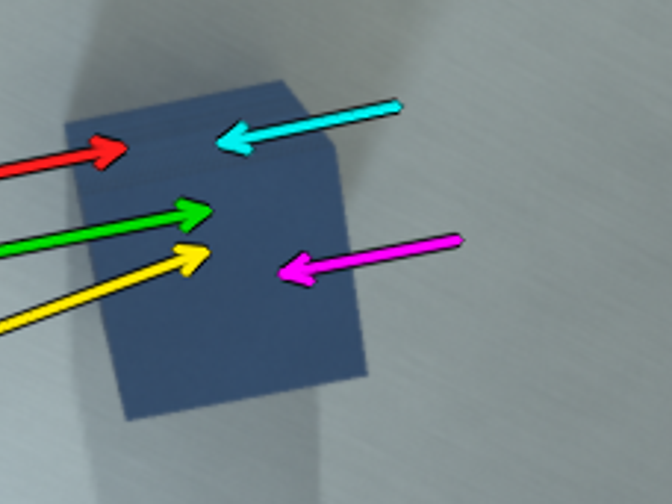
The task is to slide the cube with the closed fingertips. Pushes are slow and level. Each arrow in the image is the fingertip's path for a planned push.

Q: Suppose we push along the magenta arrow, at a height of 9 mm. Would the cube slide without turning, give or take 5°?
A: No.
